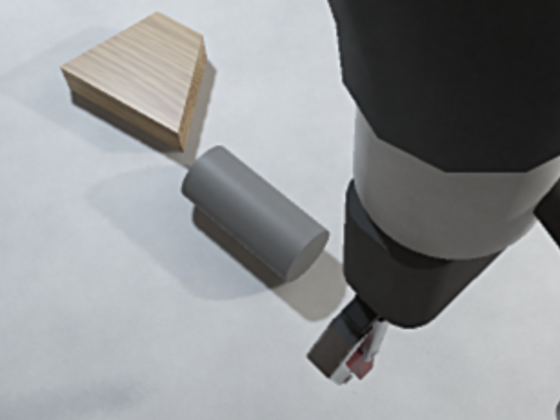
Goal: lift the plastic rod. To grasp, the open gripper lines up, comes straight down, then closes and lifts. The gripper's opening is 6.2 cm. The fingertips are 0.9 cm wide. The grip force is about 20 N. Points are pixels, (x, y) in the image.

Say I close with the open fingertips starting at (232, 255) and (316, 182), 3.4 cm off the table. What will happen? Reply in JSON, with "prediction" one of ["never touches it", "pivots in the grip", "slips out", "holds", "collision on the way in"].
{"prediction": "slips out"}
